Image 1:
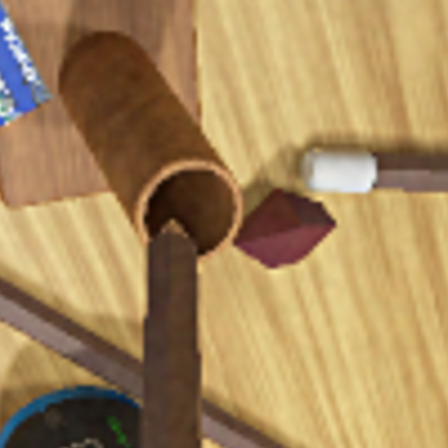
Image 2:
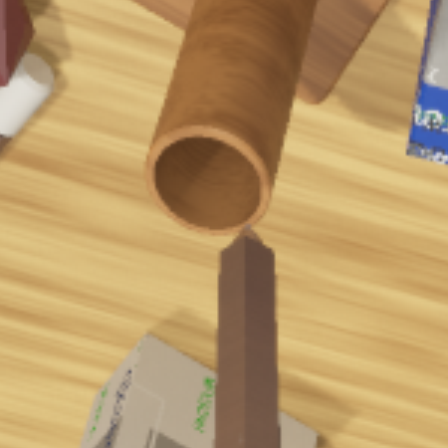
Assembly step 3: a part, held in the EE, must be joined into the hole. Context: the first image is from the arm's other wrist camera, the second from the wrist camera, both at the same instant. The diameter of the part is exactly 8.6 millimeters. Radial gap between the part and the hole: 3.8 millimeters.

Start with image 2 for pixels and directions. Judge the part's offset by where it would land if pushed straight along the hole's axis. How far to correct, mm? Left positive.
7 mm
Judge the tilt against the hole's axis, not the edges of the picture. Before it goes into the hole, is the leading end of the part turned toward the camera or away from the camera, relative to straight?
away
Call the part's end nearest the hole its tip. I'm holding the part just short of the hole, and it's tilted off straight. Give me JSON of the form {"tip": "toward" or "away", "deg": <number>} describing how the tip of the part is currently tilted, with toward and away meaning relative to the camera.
{"tip": "away", "deg": 15}
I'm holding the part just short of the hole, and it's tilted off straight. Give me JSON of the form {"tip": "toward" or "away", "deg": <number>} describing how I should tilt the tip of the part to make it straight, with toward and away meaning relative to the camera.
{"tip": "toward", "deg": 15}
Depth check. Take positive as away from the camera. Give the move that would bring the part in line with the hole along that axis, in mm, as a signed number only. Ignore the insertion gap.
+5
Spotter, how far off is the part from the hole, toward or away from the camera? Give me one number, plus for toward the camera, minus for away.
+5 mm
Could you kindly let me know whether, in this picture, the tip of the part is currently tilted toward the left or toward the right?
The tip is tilted toward the left.
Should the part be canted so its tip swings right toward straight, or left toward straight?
Right
